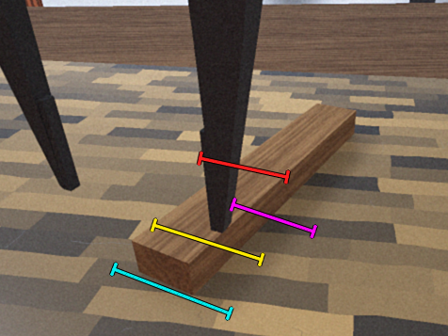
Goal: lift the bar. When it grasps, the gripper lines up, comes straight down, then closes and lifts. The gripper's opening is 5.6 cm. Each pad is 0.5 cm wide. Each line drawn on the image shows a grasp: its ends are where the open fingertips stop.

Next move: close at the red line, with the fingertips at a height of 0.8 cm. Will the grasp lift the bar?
No.
